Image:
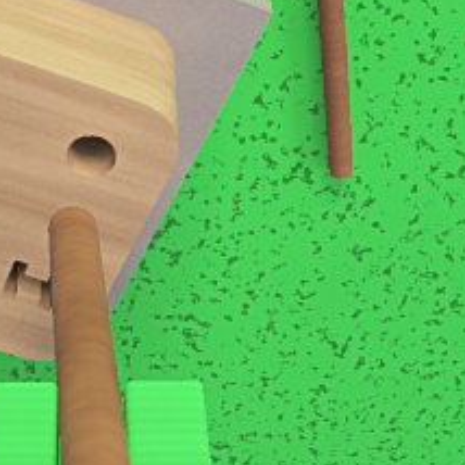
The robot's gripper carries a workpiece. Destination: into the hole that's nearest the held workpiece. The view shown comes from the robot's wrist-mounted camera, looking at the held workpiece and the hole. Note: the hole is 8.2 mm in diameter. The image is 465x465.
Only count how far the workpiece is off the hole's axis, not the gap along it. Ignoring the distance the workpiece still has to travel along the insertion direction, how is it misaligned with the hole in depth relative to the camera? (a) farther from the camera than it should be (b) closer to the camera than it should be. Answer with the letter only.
a

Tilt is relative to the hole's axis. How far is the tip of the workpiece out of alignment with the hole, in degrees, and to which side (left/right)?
5 degrees, left

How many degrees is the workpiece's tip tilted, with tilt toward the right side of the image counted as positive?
-5°

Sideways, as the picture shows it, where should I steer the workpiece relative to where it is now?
Further right

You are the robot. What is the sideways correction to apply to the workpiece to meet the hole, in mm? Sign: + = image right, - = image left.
+2.0 mm

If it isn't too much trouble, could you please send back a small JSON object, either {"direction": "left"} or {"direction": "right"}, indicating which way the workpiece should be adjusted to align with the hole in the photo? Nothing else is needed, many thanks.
{"direction": "right"}

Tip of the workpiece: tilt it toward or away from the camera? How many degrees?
Toward, 11°
